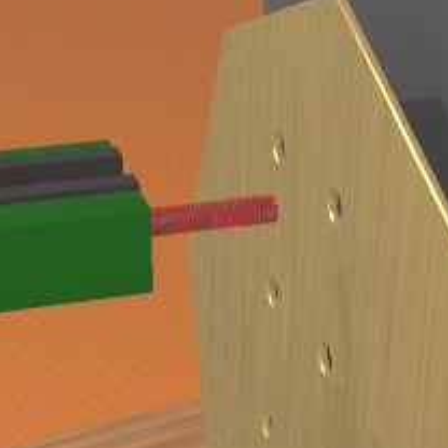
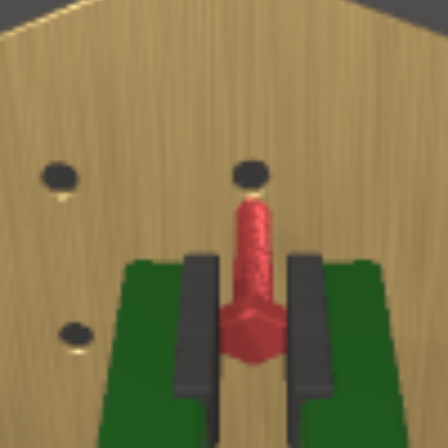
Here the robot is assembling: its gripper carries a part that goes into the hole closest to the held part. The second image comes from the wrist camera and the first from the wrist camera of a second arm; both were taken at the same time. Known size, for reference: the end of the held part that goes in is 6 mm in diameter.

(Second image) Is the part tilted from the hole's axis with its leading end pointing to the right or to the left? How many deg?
right, 2°
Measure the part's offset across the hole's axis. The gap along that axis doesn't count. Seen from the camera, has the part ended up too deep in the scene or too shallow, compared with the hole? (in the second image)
Too shallow
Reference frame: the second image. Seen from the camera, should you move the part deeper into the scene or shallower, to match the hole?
Deeper
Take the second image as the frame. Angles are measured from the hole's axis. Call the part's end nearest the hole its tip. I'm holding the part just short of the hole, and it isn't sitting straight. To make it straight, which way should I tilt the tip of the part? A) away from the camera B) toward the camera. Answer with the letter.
A
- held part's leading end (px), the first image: (273, 208)
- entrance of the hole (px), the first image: (334, 205)
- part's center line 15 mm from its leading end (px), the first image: (201, 216)
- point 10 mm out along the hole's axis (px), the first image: (288, 210)
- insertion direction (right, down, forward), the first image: [0.93, -0.13, 0.34]
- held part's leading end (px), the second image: (253, 212)
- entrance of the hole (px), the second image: (251, 177)
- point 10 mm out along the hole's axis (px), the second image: (252, 207)
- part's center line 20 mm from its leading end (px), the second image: (253, 285)
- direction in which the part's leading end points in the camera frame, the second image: [0.00, -0.35, 0.94]
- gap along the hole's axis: 13 mm
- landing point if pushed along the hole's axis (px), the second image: (250, 174)
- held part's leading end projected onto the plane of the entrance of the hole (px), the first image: (334, 202)
